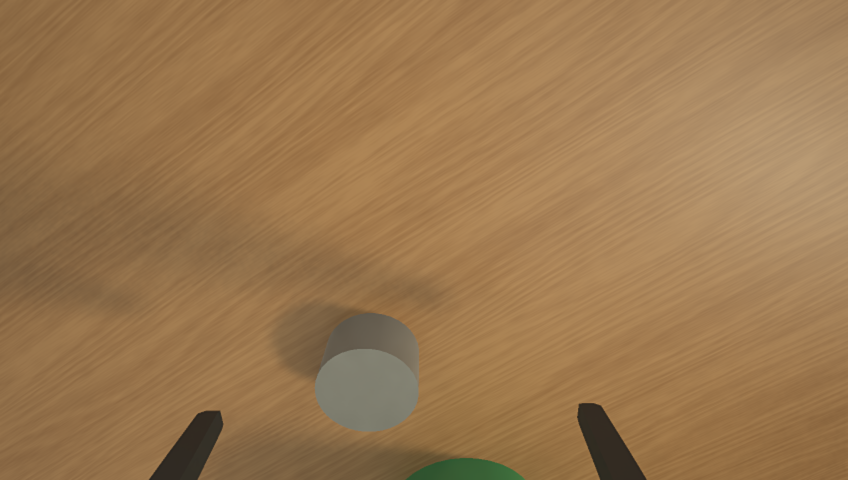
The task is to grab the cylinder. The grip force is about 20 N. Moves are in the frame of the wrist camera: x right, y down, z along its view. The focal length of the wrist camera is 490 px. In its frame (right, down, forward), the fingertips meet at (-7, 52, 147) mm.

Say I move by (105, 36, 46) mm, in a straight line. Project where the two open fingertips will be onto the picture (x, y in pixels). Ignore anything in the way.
(535, 466) and (807, 461)

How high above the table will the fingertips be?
20 mm

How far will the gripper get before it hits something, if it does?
All the way

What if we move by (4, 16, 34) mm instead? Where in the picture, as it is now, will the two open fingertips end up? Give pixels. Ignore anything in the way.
(270, 425) and (559, 420)

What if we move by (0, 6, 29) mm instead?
(254, 406) and (552, 400)

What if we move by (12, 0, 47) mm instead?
(300, 374) and (569, 368)

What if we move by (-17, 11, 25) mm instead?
(201, 422) and (506, 416)
